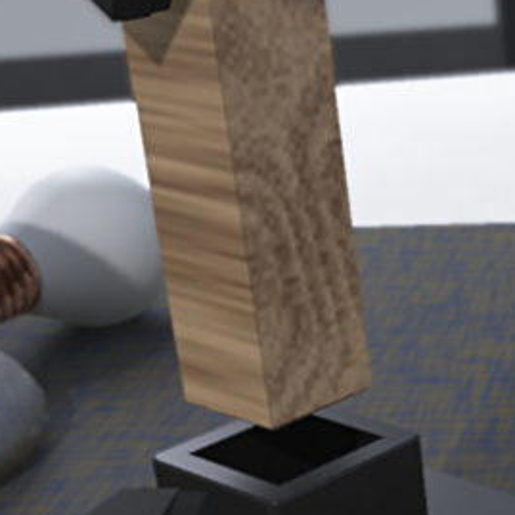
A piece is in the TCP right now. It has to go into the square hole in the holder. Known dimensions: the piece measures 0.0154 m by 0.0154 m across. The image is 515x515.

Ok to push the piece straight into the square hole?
Yes. It's lined up and straight, so slide it straight in.
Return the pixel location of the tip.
[280, 397]
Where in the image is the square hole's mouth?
[287, 445]
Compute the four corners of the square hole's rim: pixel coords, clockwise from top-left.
[187, 453], [294, 408], [385, 437], [278, 486]
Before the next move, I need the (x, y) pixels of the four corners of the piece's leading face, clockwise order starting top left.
[195, 404], [287, 367], [364, 390], [272, 430]
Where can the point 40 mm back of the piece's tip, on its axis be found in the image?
[231, 62]
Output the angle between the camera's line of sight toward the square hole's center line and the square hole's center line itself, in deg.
67°
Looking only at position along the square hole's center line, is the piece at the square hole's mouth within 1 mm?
No
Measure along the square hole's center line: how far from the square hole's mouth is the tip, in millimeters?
6.3 mm
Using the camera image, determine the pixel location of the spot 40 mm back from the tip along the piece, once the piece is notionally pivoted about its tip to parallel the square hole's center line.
[231, 62]
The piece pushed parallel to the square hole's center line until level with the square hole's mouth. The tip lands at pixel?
[287, 445]
